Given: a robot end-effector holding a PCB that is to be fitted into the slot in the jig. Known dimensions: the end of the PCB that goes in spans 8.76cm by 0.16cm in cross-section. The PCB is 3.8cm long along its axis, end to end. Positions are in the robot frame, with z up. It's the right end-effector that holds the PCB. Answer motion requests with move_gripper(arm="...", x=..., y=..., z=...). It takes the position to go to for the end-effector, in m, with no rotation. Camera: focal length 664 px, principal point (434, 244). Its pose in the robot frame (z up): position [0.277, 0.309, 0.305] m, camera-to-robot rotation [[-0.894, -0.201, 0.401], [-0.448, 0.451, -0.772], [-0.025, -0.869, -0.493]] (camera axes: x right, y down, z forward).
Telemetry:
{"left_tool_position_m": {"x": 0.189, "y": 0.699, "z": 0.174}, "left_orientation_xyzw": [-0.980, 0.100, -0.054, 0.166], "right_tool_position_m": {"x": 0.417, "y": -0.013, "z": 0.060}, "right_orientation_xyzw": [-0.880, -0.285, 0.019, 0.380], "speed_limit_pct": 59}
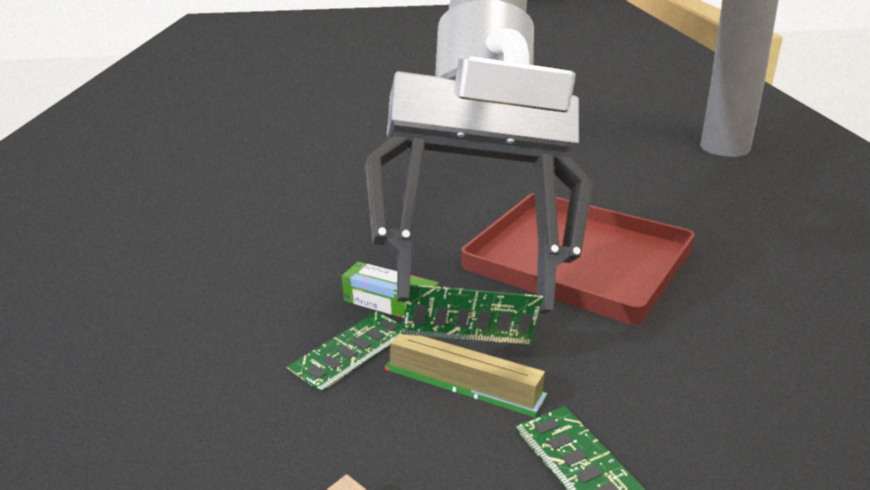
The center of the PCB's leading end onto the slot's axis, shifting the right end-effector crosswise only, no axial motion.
move_gripper(arm="right", x=0.417, y=-0.013, z=0.060)

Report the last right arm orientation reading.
[-0.880, -0.285, 0.019, 0.380]
